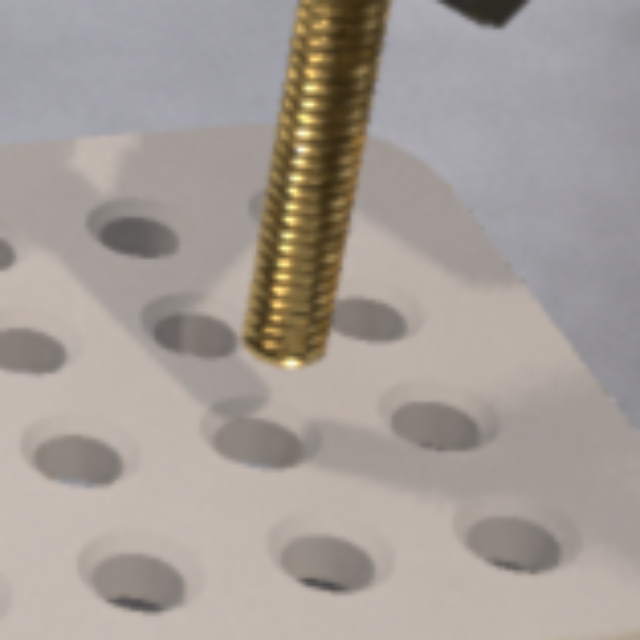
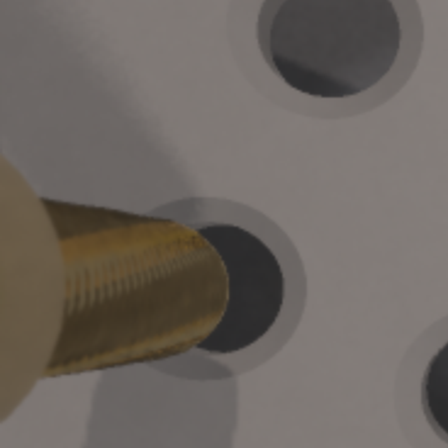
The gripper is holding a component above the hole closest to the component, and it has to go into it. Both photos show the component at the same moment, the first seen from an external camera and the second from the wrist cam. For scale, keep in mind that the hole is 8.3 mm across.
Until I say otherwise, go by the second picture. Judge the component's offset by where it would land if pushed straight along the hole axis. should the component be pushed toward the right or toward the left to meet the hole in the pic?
toward the right
